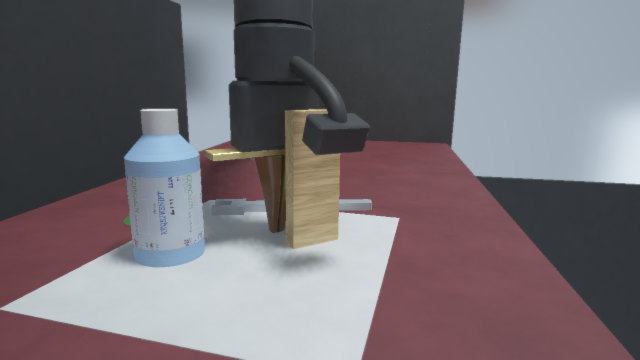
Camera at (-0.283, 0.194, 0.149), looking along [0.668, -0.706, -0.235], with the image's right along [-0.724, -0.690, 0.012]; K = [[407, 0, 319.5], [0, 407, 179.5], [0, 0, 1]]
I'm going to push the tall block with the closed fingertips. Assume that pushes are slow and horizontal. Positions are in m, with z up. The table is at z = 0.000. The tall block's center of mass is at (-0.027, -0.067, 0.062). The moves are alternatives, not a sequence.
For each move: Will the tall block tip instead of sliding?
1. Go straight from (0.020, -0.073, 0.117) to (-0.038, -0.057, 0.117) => Yes.
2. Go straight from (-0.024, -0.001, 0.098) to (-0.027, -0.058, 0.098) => Yes.
